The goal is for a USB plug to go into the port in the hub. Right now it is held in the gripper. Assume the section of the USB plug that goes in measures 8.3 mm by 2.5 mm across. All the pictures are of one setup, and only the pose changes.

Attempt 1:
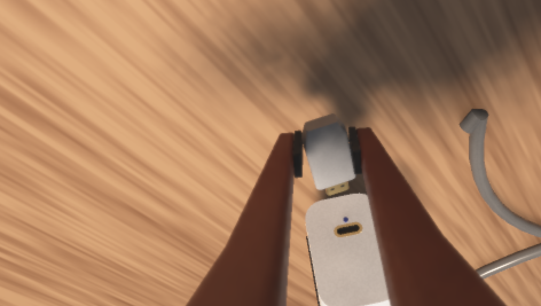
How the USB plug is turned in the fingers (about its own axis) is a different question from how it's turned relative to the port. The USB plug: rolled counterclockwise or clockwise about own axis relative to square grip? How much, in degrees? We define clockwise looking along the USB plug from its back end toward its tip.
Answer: Counterclockwise, 13 deg
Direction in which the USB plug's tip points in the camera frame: [0.20, 0.74, 0.64]
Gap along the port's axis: 20 mm

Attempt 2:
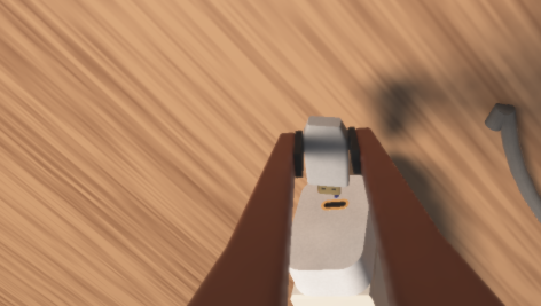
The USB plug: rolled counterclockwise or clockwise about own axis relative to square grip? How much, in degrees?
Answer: Clockwise, 10 deg
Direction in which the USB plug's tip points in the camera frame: [0.08, 0.76, 0.64]
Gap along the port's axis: 11 mm

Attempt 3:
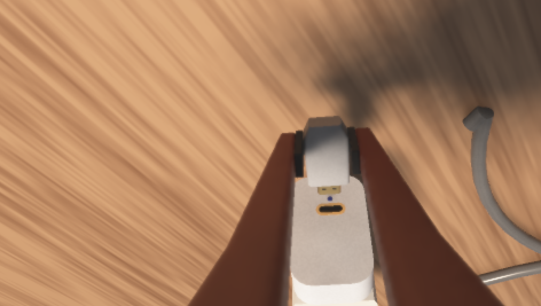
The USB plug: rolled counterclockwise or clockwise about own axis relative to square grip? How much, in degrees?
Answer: 0 deg
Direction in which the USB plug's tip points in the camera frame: [0.08, 0.76, 0.64]
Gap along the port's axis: 11 mm
